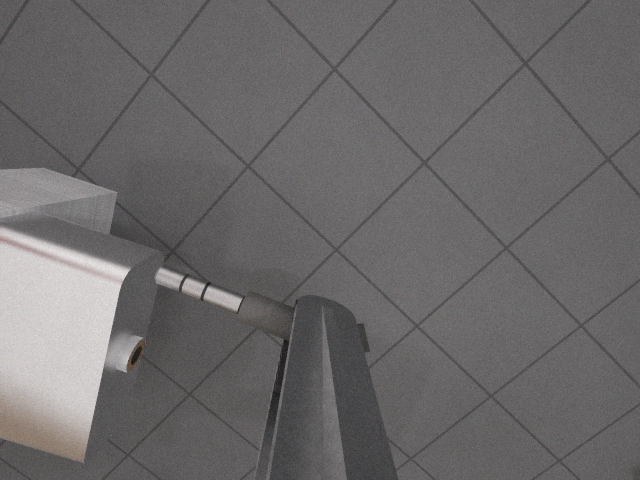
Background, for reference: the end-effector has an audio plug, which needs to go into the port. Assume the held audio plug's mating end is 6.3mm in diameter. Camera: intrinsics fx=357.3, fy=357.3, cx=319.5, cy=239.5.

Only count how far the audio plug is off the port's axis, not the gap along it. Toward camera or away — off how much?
18 mm toward the camera.

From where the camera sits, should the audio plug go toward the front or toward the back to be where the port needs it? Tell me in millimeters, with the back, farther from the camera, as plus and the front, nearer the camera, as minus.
+18 mm

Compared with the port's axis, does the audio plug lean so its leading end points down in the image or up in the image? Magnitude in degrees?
Up, 3.3°

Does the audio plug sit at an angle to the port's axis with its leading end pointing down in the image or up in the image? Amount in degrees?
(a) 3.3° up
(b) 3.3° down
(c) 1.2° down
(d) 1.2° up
a

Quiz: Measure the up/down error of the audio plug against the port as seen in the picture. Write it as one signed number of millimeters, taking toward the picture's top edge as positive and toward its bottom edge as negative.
+27 mm

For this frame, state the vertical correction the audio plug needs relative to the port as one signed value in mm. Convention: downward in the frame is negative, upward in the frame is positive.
-27 mm

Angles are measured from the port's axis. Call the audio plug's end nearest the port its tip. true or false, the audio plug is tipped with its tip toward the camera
false

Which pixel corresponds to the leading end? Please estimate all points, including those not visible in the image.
(158, 273)

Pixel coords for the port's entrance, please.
(136, 355)

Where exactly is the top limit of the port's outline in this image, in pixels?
(140, 345)

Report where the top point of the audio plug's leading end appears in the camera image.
(162, 267)

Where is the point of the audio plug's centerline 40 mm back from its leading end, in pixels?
(273, 316)

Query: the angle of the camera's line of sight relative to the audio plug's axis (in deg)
66.8°

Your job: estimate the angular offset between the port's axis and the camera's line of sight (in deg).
72.8°

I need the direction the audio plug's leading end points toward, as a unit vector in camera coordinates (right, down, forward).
[-0.94, -0.35, 0.04]

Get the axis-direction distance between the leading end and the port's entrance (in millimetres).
1 mm

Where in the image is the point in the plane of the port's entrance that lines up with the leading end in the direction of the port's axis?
(154, 272)

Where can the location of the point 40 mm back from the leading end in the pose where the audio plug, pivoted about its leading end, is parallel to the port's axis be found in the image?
(275, 311)
